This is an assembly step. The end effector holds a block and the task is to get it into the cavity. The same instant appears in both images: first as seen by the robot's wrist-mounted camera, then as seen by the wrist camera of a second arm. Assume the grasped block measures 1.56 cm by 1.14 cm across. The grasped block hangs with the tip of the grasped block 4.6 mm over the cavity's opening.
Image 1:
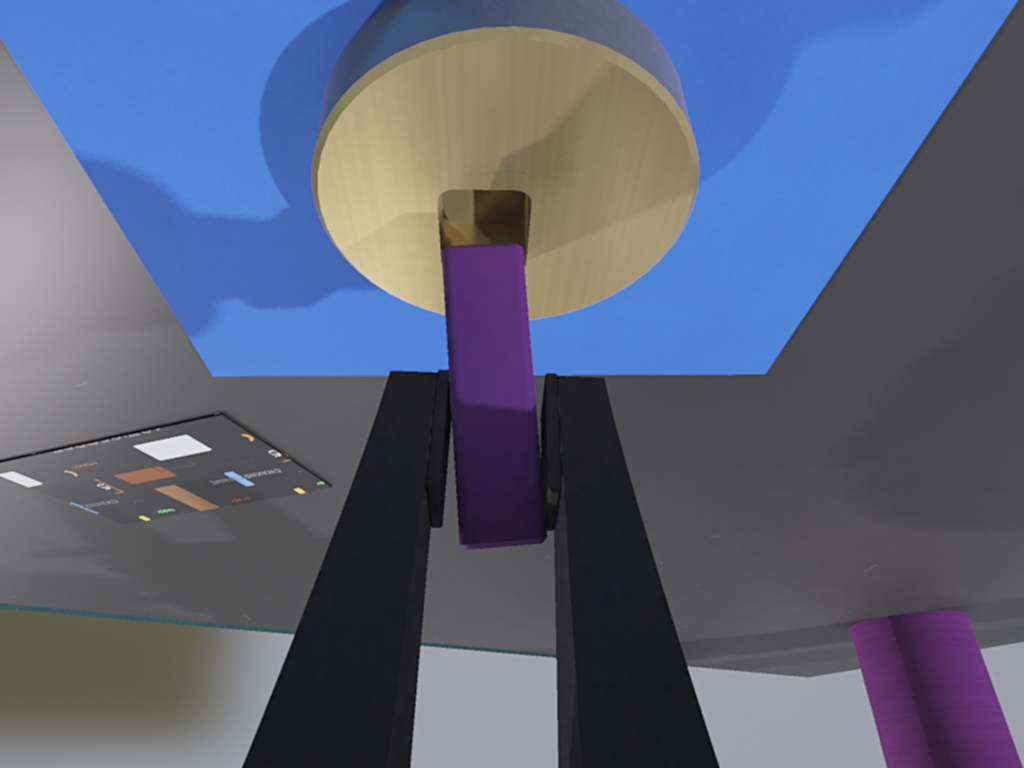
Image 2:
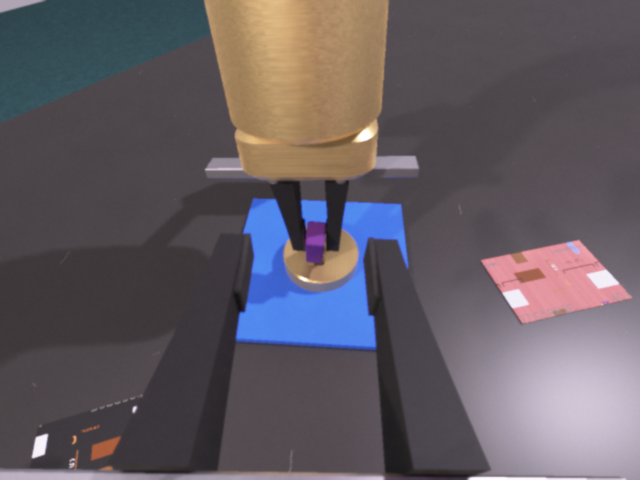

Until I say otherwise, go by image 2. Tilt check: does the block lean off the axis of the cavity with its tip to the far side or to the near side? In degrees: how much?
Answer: far side, 21°

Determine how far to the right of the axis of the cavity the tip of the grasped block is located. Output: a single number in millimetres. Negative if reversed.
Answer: -1

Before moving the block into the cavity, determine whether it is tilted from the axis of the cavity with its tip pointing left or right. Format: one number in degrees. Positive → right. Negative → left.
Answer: -1

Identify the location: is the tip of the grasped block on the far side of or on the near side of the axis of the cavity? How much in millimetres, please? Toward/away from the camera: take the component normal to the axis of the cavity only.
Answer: near side, 1 mm

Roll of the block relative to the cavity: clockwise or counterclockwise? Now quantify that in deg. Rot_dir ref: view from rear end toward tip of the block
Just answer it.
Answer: 0°

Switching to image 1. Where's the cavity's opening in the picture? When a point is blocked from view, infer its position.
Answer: (484, 234)

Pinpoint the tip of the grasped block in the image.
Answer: (481, 262)

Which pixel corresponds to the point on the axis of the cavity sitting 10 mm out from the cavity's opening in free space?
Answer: (484, 286)

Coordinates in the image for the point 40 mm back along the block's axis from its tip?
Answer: (501, 538)

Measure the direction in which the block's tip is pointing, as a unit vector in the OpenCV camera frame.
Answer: [-0.08, -0.98, 0.17]

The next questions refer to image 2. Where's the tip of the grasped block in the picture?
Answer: (314, 252)

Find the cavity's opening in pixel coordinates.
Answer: (315, 255)

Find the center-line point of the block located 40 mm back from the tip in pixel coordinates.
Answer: (315, 233)

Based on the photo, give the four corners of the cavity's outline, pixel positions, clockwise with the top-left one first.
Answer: (307, 245), (325, 246), (324, 265), (305, 264)

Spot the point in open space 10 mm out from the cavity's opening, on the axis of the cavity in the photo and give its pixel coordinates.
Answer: (315, 246)

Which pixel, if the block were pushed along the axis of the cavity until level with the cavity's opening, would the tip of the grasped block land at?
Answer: (315, 256)

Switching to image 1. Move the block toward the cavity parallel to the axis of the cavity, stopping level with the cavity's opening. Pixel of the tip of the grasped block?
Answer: (481, 238)

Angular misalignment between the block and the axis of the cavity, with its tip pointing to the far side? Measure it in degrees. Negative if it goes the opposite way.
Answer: -21

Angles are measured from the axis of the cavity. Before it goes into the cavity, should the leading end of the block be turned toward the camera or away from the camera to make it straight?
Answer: away

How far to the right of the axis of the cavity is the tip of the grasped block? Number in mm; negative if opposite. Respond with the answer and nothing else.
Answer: 0

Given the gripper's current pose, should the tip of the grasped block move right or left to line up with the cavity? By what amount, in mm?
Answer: 0 mm
